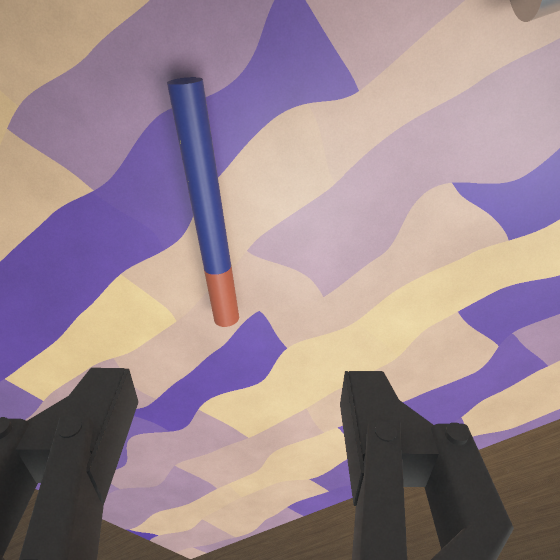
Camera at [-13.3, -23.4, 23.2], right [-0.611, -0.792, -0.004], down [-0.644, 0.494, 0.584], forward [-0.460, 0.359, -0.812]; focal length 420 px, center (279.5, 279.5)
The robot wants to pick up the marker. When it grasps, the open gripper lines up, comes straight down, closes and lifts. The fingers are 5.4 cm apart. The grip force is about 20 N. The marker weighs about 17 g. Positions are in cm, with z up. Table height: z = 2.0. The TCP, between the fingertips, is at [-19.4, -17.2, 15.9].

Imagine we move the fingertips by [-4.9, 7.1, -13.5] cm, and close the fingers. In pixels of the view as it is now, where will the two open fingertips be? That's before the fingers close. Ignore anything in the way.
[179, 303] and [264, 304]

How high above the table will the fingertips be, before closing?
0.4 cm

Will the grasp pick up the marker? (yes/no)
yes

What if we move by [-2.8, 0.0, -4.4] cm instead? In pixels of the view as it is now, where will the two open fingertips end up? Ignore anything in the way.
[225, 333] and [369, 335]

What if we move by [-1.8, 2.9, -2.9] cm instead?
[142, 380] and [292, 382]

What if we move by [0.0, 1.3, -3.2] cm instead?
[136, 325] and [299, 327]

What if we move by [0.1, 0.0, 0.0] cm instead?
[130, 382] and [339, 385]

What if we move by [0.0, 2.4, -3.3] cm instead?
[114, 339] and [271, 341]

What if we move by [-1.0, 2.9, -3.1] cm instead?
[125, 364] and [277, 366]

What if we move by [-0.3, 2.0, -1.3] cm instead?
[110, 384] and [286, 386]
